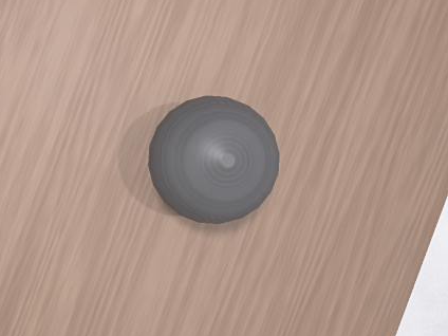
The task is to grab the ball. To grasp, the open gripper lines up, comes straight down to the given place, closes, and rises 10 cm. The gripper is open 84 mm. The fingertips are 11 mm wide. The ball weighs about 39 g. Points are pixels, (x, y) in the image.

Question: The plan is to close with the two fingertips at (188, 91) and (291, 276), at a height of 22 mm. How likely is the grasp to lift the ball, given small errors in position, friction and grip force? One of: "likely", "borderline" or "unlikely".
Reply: likely
